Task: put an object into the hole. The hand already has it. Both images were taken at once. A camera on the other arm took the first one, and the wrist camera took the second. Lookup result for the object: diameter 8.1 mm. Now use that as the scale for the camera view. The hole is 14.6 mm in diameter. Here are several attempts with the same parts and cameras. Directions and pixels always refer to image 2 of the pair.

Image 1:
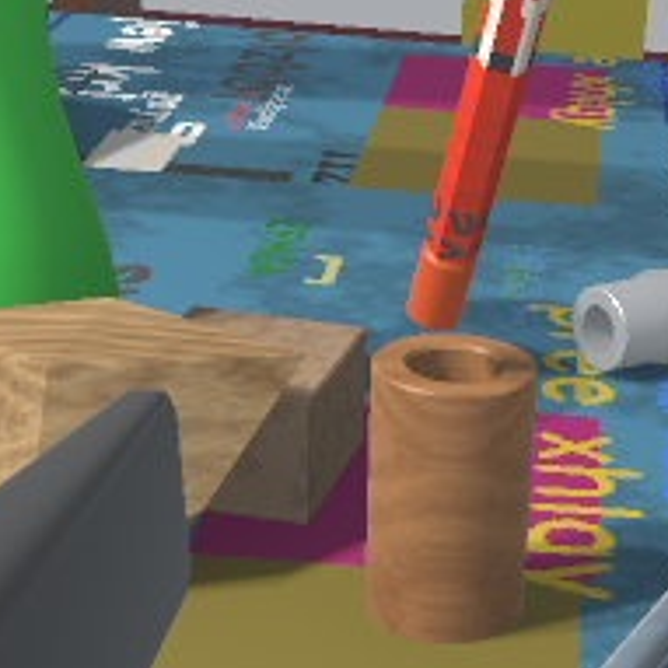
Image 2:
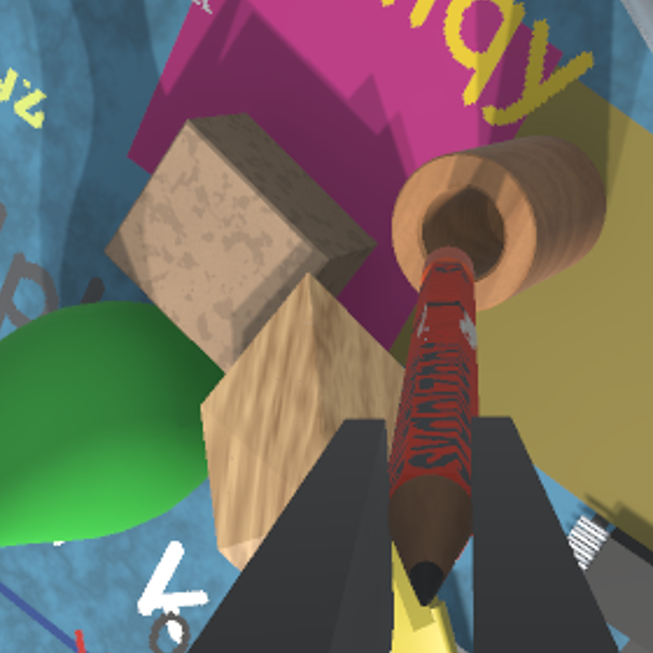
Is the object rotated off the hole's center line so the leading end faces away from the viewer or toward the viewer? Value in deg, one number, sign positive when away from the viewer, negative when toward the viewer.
+19.6

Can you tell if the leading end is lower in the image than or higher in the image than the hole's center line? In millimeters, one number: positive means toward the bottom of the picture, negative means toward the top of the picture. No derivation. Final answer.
+4.7

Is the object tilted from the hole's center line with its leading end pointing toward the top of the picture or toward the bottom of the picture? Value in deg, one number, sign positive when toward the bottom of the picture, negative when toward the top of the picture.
-7.6
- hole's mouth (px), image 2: (461, 234)
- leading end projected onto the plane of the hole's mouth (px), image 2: (466, 264)
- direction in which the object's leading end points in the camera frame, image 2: [0.01, -0.39, 0.92]

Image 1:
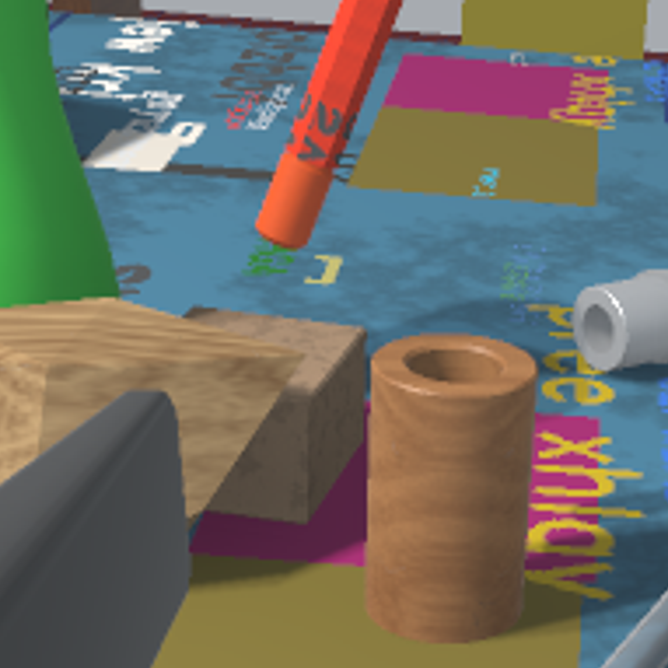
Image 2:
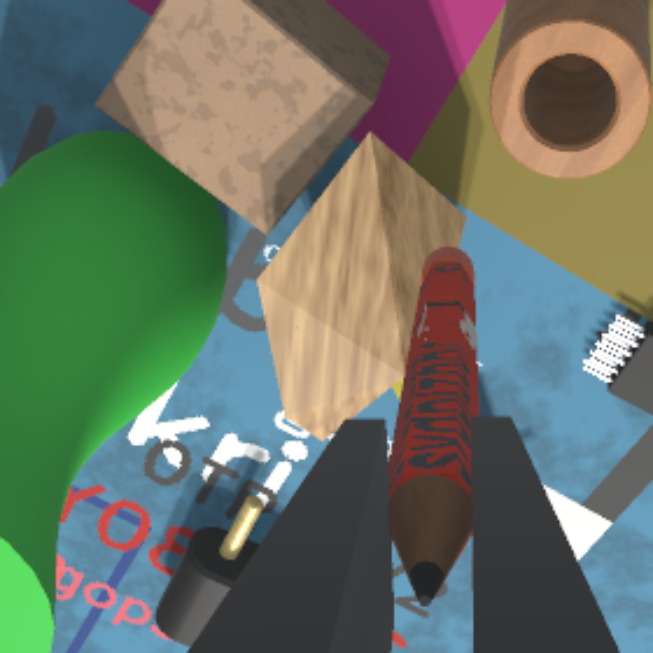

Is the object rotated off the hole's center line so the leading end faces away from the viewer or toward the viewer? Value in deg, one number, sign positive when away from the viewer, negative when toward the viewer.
+20.0

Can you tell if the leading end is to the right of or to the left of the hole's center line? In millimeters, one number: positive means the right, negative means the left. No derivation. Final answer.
-15.0

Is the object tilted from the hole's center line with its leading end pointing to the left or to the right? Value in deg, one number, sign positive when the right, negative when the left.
-2.6

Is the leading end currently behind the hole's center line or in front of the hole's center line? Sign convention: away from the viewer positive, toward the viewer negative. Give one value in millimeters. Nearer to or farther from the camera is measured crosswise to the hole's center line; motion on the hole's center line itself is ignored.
+23.3
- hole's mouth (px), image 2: (569, 102)
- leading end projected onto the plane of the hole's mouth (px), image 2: (457, 225)
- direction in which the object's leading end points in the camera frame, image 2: [0.01, -0.39, 0.92]

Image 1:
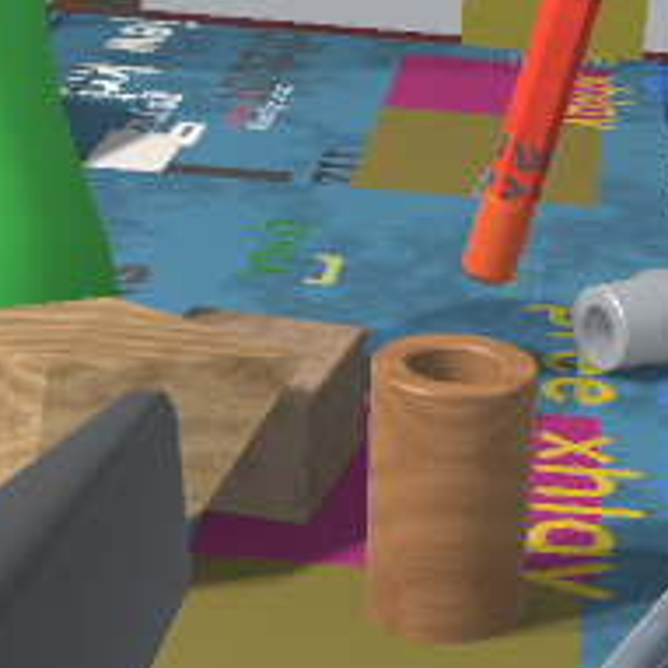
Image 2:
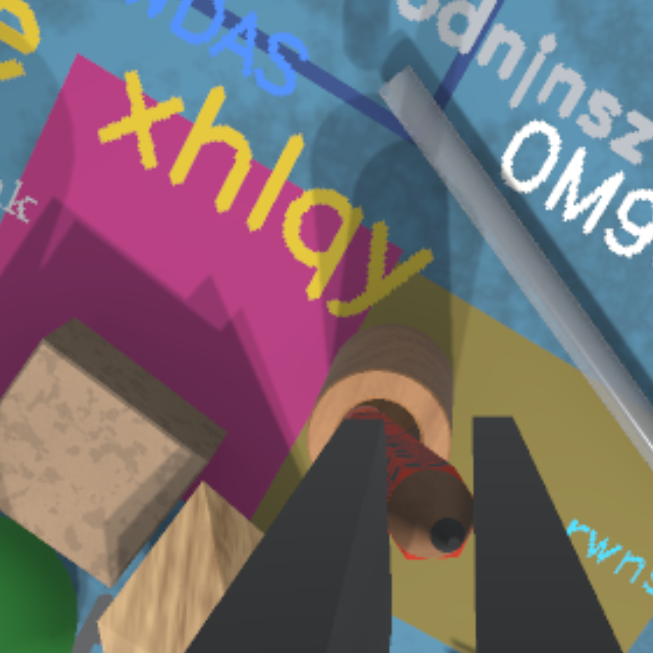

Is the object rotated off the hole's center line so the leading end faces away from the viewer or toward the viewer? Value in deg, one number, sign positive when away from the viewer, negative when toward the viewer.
+13.0

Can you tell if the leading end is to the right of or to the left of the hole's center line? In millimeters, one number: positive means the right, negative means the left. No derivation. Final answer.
-2.8

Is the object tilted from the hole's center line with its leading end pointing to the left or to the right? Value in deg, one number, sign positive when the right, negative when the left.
-3.6

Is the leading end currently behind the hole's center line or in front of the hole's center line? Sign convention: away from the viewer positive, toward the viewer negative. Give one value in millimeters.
-4.7
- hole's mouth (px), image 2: (378, 441)
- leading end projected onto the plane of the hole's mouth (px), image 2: (369, 411)
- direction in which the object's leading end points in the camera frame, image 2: [-0.11, -0.18, 0.98]
